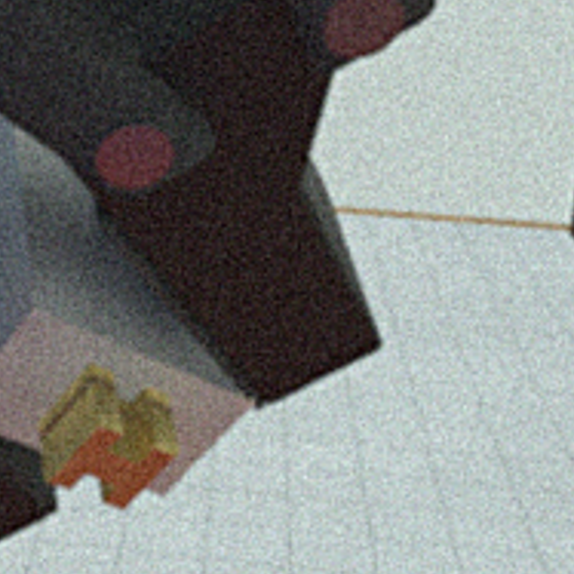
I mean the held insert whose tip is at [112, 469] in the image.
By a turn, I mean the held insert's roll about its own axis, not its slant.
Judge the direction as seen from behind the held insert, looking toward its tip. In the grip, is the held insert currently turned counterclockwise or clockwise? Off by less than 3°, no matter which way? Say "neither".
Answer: clockwise
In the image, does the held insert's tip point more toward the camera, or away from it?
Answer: toward
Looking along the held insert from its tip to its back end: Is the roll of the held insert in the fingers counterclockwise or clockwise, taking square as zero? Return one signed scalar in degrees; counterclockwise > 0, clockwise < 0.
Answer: 23
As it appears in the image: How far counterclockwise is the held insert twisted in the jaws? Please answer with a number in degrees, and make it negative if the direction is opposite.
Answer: 23
